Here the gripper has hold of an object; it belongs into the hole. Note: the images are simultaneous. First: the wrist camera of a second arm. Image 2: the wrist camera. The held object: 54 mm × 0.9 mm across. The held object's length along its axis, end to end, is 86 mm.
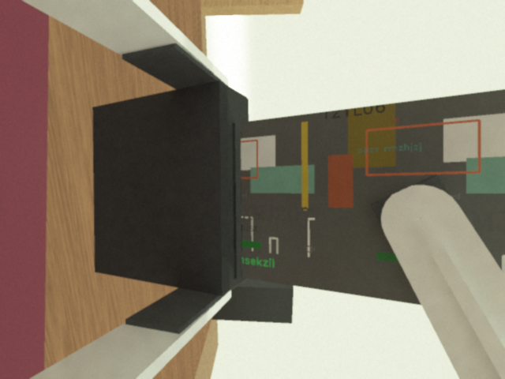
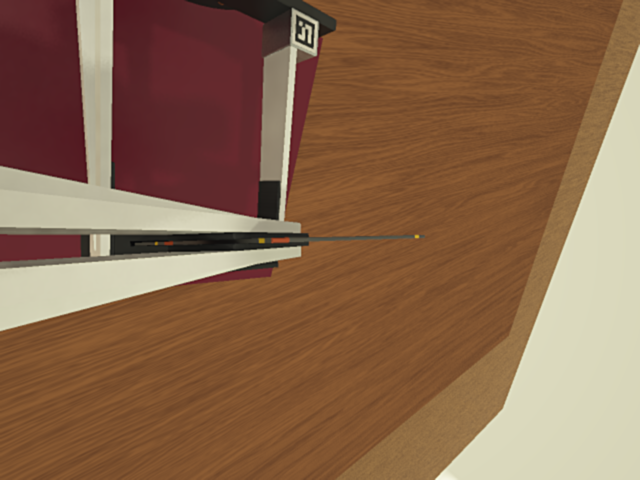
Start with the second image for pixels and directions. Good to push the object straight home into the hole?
Yes. It's lined up and straight, so push it straight in.

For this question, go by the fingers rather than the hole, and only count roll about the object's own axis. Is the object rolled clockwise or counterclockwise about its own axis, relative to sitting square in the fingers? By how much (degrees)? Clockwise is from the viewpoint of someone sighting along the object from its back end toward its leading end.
0°
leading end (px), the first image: (241, 200)
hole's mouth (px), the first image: (234, 200)
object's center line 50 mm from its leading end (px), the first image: (404, 202)
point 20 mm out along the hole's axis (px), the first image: (288, 201)
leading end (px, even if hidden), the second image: (205, 242)
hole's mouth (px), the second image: (201, 241)
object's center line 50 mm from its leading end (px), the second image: (276, 240)
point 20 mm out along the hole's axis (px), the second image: (224, 241)
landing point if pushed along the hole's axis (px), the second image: (202, 242)
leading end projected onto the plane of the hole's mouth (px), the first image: (234, 199)
